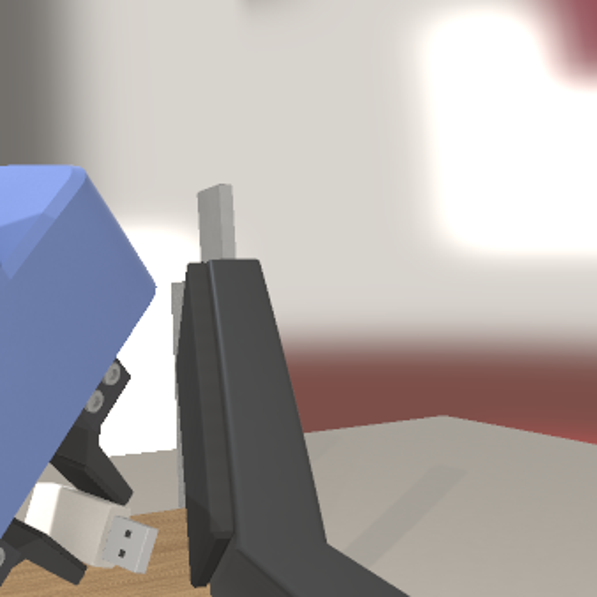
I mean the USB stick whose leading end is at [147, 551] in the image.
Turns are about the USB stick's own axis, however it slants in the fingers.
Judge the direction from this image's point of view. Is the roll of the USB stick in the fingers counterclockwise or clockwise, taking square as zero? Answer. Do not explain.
counterclockwise
